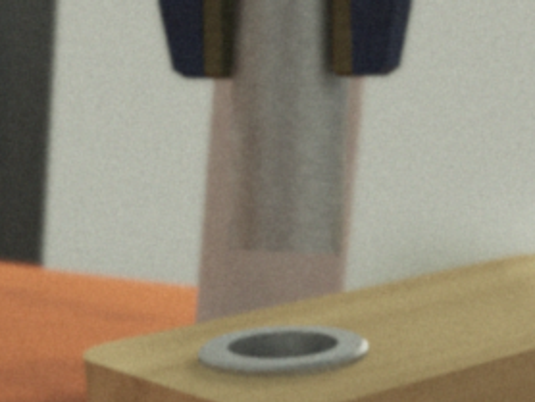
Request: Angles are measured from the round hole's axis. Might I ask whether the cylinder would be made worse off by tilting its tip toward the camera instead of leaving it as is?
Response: Yes
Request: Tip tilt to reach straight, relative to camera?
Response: 9° away from the camera.
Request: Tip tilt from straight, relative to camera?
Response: 9° toward the camera.
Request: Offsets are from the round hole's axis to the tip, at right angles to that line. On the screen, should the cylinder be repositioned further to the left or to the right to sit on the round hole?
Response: It should be repositioned further to the left.
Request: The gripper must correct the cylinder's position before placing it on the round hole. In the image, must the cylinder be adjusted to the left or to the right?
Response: To the left
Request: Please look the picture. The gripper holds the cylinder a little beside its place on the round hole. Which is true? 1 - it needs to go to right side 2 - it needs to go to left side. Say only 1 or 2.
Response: 2
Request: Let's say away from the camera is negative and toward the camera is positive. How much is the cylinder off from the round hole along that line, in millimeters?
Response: +2.9 mm
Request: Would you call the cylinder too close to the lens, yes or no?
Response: Yes
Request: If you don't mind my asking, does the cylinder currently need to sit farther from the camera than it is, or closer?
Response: farther
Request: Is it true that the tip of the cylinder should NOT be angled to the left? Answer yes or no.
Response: yes
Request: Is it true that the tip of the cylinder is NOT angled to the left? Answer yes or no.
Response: no
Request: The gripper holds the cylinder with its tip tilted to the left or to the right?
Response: The tip is tilted to the left.
